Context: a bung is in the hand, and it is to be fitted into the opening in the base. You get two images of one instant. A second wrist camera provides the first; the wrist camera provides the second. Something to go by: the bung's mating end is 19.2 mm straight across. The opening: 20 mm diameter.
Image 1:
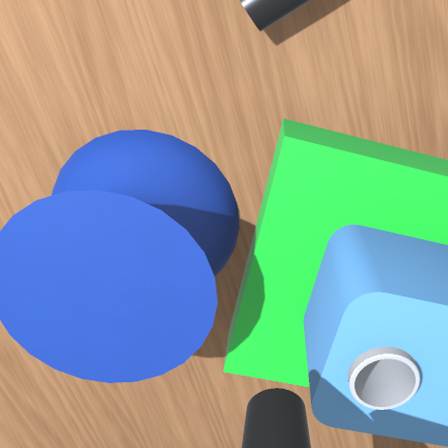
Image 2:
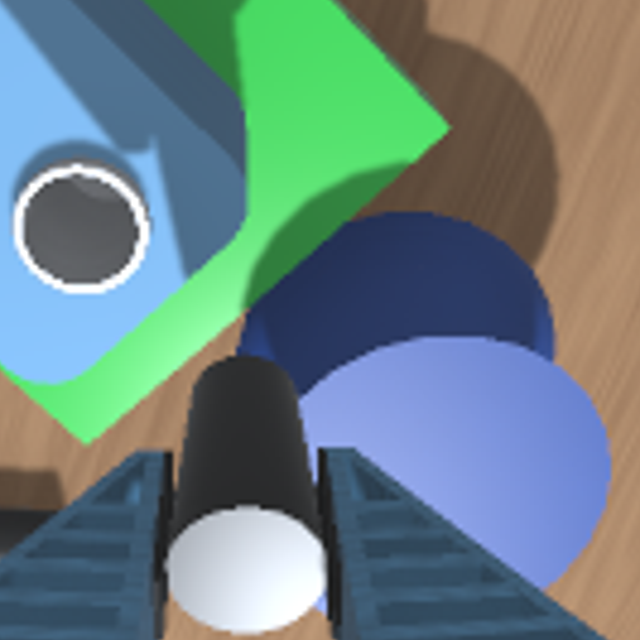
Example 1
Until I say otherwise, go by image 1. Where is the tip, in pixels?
(276, 411)
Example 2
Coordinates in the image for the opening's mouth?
(385, 383)
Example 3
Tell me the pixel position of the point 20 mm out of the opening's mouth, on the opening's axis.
(399, 432)
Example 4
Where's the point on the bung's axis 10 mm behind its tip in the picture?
(276, 439)
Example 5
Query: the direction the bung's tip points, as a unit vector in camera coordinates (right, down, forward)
[-0.04, -0.40, 0.91]
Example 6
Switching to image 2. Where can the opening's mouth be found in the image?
(79, 231)
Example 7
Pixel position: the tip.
(244, 401)
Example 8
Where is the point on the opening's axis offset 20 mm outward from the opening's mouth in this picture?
(63, 277)
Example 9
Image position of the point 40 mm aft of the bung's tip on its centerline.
(246, 549)
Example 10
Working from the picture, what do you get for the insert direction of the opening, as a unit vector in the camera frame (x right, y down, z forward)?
[-0.01, -0.28, 0.96]
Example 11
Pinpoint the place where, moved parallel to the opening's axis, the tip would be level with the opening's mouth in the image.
(243, 356)
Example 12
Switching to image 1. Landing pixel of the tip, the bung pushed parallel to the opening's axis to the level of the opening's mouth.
(275, 372)
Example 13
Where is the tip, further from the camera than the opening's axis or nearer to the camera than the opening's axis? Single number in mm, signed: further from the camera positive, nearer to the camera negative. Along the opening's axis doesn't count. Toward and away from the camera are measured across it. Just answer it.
-11
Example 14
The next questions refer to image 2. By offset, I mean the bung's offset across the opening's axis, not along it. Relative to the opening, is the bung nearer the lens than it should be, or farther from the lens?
Farther
